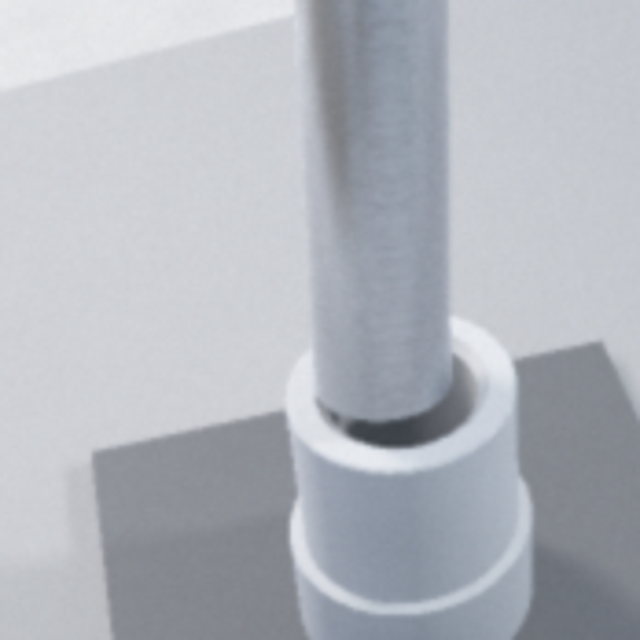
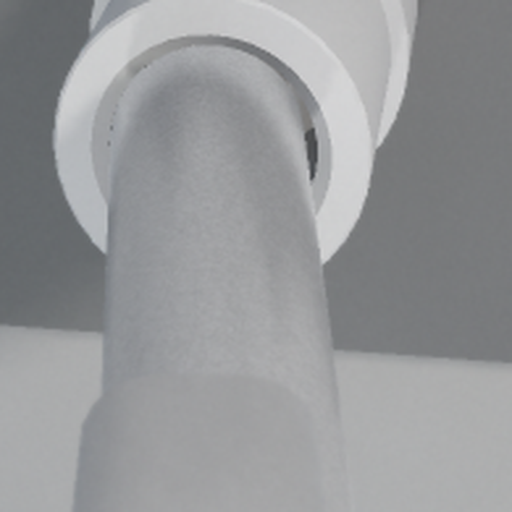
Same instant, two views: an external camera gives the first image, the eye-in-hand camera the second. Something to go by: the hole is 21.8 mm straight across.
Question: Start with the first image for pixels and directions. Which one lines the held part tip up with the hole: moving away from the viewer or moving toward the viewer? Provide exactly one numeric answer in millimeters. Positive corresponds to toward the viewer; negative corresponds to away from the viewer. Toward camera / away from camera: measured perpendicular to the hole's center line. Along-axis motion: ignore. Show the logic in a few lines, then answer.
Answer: The first image: leading end at (383,380), hole at (402,385)
The second image: leading end at (207,139), hole at (210,157)
Let g be the gap along the axis, d the offset away from the first image's camera, and s the offset to the right in the first image
s ≈ -2.6 mm
In the first image it looks 1.0 mm out along the axis: 0.71 g + 0.71 d + 0.01 s = 1.0
In the second image it looks -0.9 mm across the axis (right is positive): 0.99 d + 0.17 s = -0.9
Solving: g = 1.9 mm, d = -0.5 mm
=> -0.5
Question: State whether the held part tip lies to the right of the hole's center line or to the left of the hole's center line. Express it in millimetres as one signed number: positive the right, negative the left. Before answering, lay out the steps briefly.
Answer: Leading end at (383,380), hole at (402,385)
Gap along the axis ≈ 1.9 mm
Pushed straight in, it lands at (384,390)
Its miss has a component of 18.6 px to the left
Scale that way ≈ 7.04 px/mm
Offset = 18.6 / 7.04 = 2.6 mm
=> -2.6
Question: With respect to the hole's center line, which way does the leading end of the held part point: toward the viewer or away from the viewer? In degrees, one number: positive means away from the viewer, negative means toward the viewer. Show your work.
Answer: Leading end at (383,380)
50 mm back along its center line: (374,62)
If it were straight, that would be at (359,97)
The difference has a component of 39.2 px away from the viewer
At about 4.4 px/mm, that's 39.2 / 4.4 = 8.9 mm
Its rear end leans asin(8.9 / 50) = 10° that way, so its leading end points toward the viewer
=> -10
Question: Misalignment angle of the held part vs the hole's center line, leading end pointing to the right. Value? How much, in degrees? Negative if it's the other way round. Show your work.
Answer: Leading end at (383,380)
50 mm back along its center line: (374,62)
If it were straight, that would be at (359,97)
The difference has a component of 16.8 px to the right
At about 7.99 px/mm, that's 16.8 / 7.99 = 2.1 mm
Its rear end leans asin(2.1 / 50) = 2° that way, so its leading end points to the left
=> -2
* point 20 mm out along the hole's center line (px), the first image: (395,282)
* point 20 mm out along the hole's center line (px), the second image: (179,242)
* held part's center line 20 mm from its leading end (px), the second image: (211,239)
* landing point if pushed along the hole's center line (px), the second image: (209,131)
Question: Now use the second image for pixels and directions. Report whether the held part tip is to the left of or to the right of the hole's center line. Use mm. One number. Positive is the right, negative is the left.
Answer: -1.0
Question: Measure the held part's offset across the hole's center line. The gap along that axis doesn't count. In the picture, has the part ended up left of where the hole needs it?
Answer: Yes
